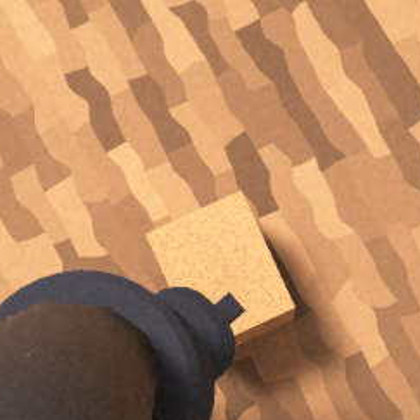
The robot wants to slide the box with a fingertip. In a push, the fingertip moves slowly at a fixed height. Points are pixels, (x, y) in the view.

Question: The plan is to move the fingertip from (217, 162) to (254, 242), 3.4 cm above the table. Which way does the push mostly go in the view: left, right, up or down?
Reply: down

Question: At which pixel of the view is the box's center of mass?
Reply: (224, 280)

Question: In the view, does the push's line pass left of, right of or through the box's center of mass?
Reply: Right of it

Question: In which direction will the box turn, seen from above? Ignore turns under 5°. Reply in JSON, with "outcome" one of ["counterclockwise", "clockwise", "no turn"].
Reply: {"outcome": "clockwise"}
